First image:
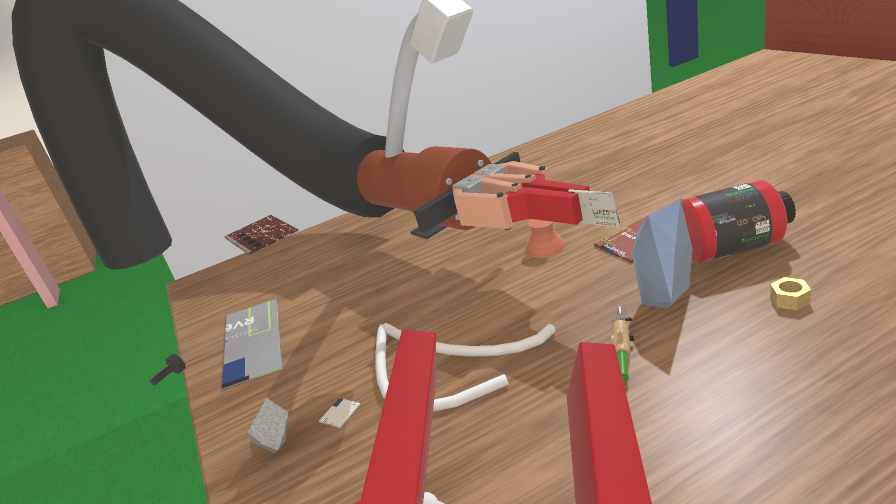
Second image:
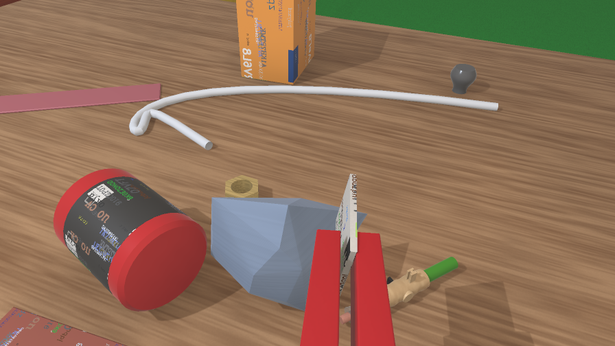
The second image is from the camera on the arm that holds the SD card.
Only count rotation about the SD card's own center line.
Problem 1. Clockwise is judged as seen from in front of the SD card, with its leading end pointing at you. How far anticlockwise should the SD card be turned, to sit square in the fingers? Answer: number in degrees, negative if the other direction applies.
-8

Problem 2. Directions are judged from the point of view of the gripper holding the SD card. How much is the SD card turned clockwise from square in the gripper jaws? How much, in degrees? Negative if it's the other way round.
+8

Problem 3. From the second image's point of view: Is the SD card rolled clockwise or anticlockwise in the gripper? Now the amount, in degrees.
8° clockwise
